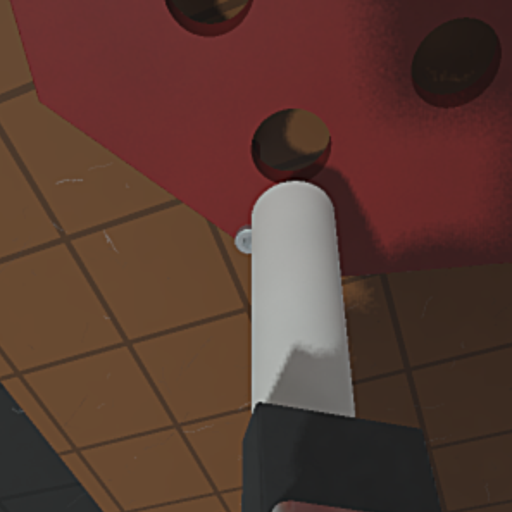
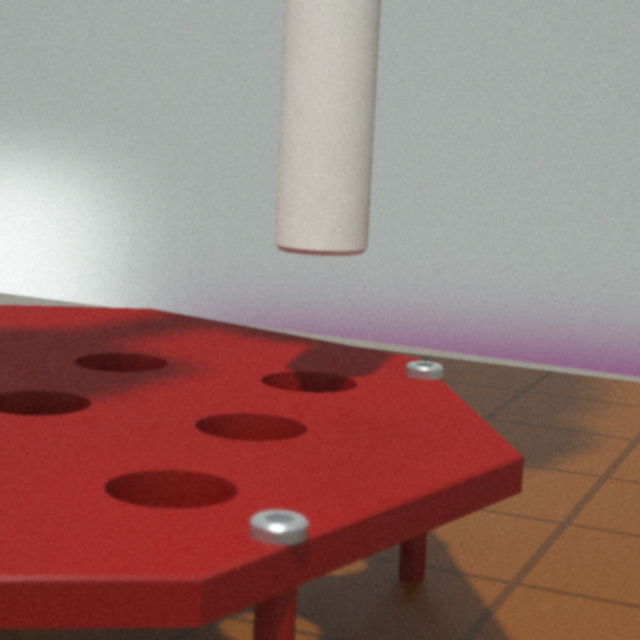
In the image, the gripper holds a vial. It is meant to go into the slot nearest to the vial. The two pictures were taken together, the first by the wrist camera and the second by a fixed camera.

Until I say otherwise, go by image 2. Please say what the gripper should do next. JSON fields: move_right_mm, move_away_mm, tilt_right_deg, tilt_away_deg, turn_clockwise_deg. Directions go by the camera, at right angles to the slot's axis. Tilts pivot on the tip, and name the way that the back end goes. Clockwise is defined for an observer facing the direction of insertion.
{"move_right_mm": -0.8, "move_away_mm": -0.7, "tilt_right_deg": 0, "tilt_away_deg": -1, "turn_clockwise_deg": 0}
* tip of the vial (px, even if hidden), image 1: (292, 216)
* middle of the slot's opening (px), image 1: (291, 148)
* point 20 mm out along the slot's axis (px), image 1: (293, 202)
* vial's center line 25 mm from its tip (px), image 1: (296, 298)
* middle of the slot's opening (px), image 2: (309, 381)
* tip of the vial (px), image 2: (320, 250)
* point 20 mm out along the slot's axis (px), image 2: (315, 268)
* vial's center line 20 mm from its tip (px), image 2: (326, 133)
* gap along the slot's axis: 22.9 mm
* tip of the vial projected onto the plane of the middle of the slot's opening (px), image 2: (314, 381)
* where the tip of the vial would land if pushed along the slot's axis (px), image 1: (289, 153)
